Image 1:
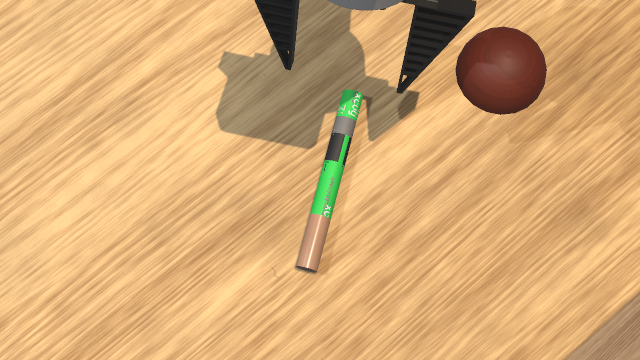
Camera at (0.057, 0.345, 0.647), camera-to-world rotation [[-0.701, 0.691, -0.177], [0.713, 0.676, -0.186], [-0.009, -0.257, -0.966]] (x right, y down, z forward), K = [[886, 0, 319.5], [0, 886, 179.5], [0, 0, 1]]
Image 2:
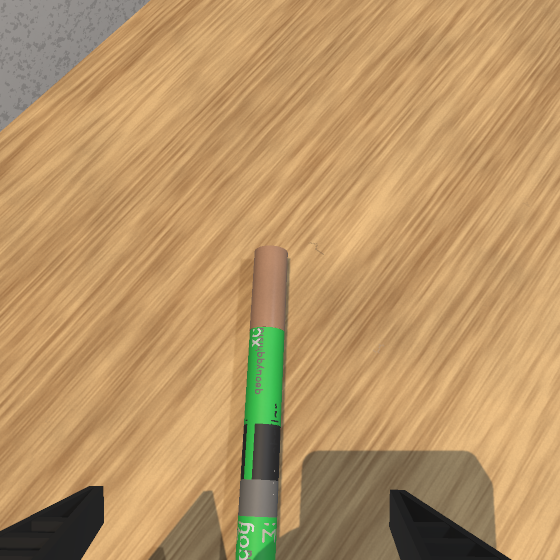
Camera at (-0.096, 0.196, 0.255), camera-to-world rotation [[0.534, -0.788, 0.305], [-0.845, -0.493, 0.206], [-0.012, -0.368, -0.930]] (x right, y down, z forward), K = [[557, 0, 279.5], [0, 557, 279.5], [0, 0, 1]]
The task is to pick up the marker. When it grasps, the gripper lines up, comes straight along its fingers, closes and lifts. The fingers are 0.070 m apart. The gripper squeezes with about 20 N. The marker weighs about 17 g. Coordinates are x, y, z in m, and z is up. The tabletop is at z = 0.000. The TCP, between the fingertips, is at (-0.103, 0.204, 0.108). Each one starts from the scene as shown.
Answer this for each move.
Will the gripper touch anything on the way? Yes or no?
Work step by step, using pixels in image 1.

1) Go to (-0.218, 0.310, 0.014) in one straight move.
Path of the gripper's tip: (344, 76) to (550, 112)
Height above the table: 0.108 m to 0.014 m
After 0.169 m, a finger hits the dome at (491, 95).
Answer: Yes

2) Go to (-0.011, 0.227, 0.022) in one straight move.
Path of the gripper's tip: (344, 76) to (277, 227)
Height above the table: 0.108 m to 0.022 m
Nothing is in the way.
Answer: No

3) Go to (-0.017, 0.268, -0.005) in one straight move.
Path of the gripper's tip: (344, 76) to (322, 265)
Height above the table: 0.108 m to -0.005 m
After 0.146 m, a finger hits the table at (374, 262).
Answer: Yes
